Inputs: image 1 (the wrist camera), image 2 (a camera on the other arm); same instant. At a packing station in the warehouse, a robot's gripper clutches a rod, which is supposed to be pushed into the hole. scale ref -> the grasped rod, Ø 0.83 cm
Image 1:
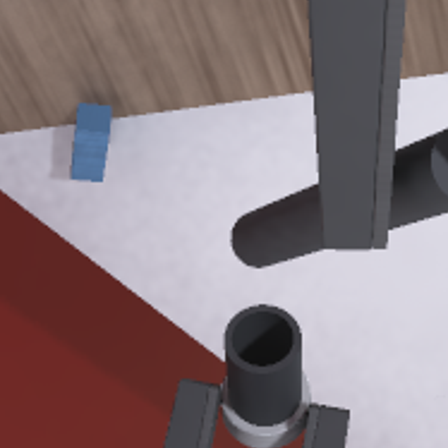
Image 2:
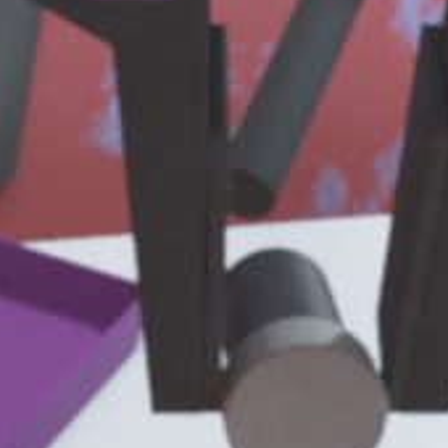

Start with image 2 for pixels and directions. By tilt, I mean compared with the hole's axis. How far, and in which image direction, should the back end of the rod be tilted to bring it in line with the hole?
28° to the left
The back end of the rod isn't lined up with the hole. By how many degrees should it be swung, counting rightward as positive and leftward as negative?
-28°
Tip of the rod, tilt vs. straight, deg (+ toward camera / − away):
-15°
